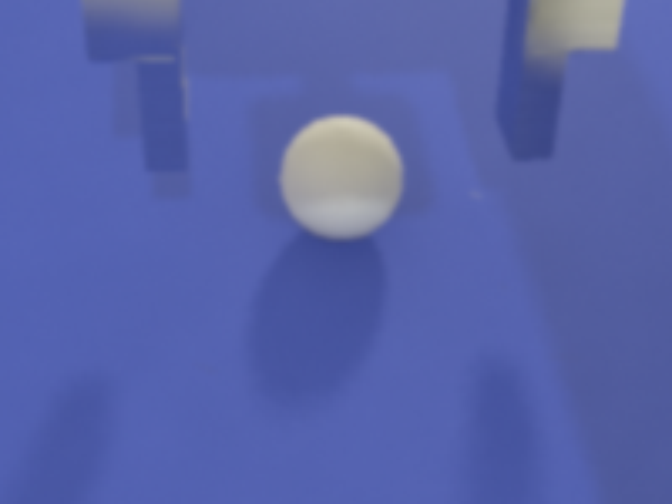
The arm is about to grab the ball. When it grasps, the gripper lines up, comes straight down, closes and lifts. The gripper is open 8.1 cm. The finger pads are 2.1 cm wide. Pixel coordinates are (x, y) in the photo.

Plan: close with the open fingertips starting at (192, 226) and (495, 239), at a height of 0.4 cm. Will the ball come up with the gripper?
Yes.
